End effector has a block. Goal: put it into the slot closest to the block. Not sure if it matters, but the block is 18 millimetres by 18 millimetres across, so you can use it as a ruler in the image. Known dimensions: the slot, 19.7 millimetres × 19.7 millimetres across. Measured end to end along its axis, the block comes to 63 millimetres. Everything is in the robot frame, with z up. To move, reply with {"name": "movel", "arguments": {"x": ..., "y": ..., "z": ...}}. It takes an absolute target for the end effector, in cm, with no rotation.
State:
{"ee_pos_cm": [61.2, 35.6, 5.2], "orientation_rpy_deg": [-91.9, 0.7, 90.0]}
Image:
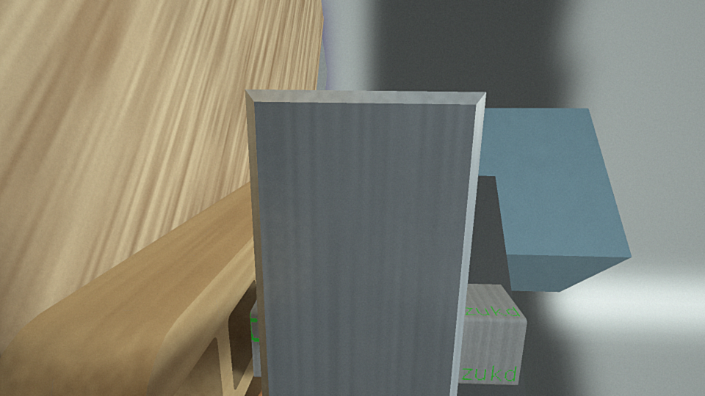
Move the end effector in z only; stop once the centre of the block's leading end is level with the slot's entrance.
{"name": "movel", "arguments": {"x": 61.2, "y": 35.6, "z": 4.9}}
